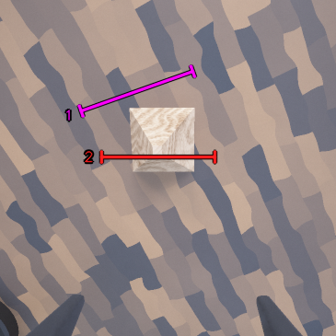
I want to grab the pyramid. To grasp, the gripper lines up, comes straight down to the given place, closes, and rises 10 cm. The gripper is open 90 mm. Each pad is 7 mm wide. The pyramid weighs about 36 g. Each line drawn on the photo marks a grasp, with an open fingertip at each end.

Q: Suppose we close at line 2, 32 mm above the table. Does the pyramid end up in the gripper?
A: Yes.
